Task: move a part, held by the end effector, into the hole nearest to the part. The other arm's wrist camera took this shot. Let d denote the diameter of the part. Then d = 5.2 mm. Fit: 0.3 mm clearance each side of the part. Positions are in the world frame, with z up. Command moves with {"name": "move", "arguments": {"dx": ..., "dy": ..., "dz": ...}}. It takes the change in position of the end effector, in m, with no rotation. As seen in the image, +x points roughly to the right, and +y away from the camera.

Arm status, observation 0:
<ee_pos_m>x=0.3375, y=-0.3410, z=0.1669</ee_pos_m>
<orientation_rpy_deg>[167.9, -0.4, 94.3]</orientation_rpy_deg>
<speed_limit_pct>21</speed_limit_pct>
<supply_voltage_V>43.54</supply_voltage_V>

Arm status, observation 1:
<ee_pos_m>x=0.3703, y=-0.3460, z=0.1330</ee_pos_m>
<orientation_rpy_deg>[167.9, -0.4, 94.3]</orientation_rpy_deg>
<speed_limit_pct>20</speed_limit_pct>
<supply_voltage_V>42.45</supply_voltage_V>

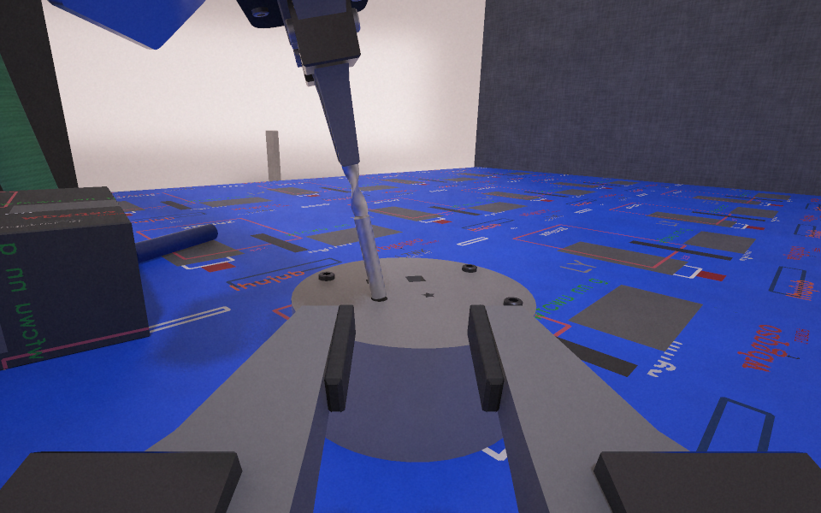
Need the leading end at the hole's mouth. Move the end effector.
{"name": "move", "arguments": {"dx": -0.0001, "dy": 0.0000, "dz": -0.0005}}
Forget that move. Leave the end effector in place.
{"name": "move", "arguments": {"dx": 0.0000, "dy": 0.0000, "dz": 0.0000}}
